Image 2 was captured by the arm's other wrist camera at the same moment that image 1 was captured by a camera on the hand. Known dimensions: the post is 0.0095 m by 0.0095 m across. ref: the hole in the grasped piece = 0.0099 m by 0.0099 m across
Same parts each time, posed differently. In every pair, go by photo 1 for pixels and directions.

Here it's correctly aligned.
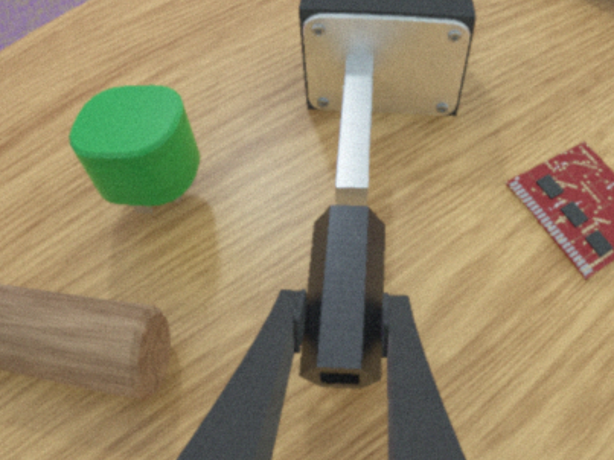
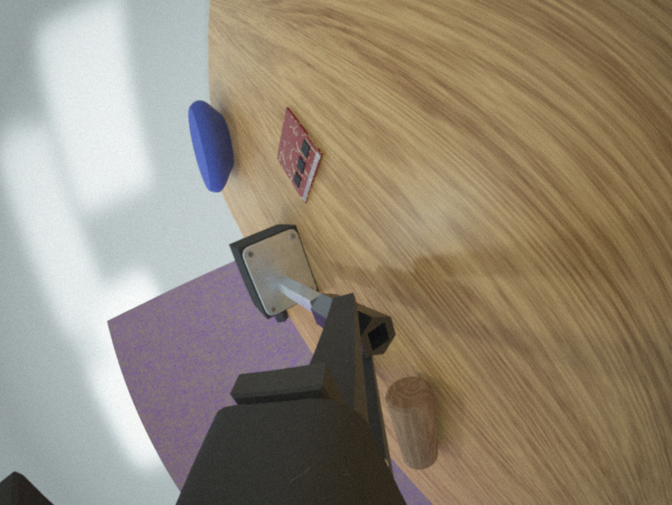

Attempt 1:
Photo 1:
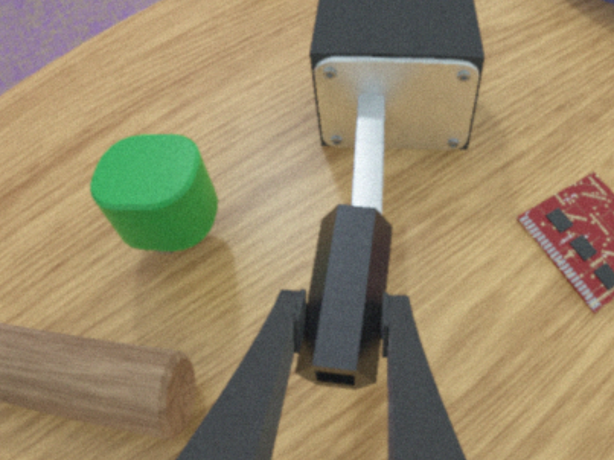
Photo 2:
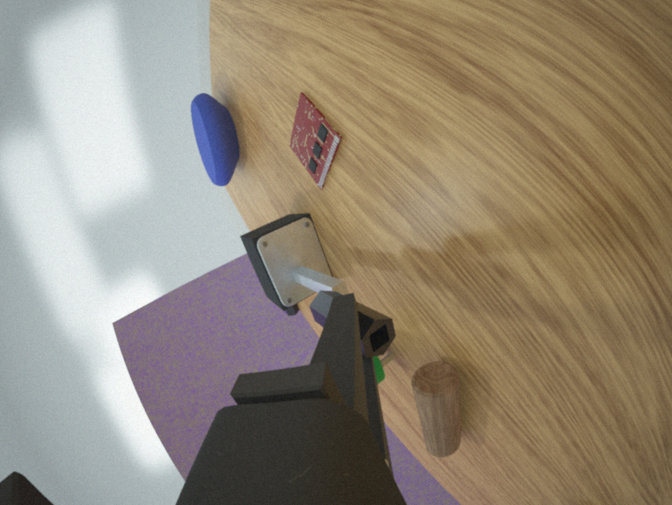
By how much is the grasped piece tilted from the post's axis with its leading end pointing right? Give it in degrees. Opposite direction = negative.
4
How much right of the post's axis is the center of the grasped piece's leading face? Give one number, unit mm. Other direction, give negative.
-3
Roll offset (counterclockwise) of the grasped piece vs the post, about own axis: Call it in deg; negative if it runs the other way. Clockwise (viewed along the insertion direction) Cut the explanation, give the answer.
-2
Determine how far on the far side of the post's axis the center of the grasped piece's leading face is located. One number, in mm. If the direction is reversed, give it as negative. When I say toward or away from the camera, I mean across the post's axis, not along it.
-12
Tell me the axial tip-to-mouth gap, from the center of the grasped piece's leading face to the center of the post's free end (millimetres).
1

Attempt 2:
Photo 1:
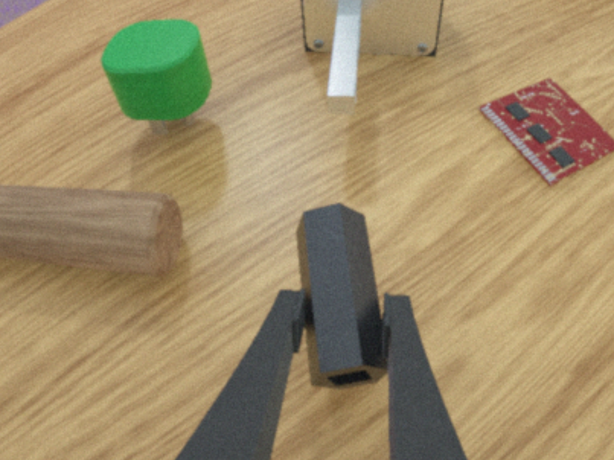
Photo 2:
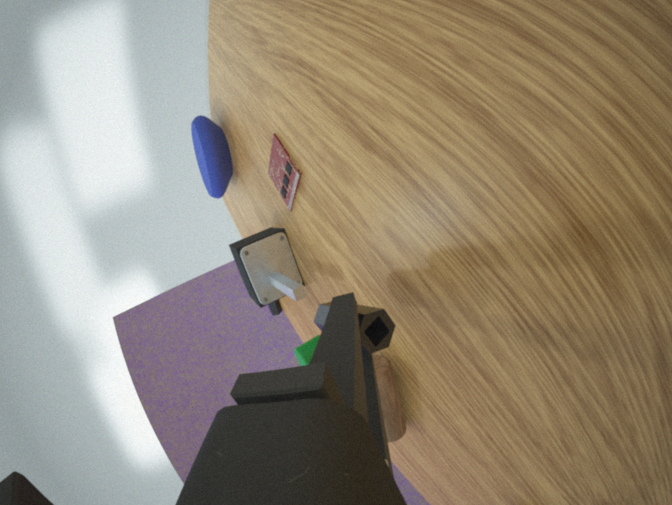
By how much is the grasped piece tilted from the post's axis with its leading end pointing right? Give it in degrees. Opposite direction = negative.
-10
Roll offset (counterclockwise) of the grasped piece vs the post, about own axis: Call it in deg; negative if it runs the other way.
13
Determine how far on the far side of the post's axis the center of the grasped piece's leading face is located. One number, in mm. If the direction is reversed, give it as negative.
-5
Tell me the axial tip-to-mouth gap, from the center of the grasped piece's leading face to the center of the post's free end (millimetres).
52

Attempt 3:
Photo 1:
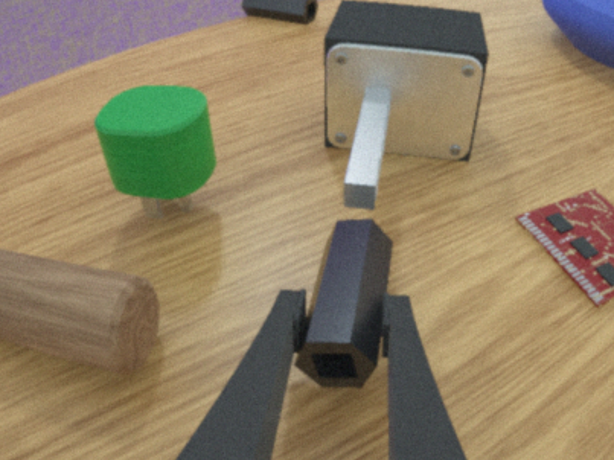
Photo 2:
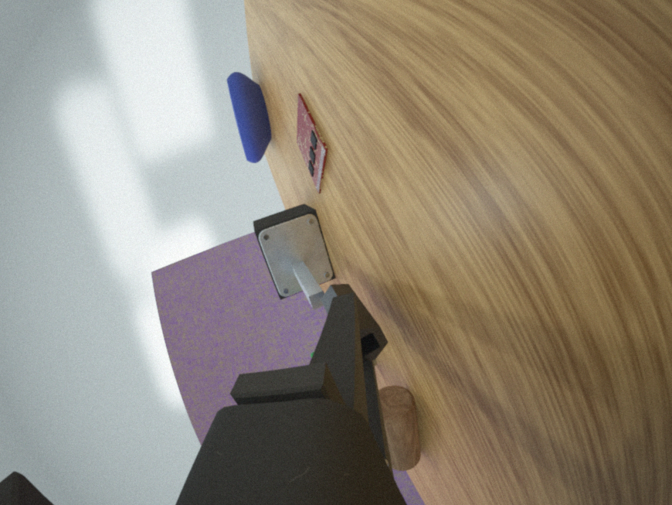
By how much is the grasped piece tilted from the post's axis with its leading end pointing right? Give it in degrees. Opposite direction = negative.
1
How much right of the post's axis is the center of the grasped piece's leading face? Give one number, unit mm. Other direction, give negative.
2
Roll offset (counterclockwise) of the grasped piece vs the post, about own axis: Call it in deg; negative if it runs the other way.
11
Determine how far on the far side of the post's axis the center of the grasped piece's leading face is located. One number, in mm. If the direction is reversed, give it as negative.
10
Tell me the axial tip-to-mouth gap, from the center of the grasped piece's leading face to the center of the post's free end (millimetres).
9
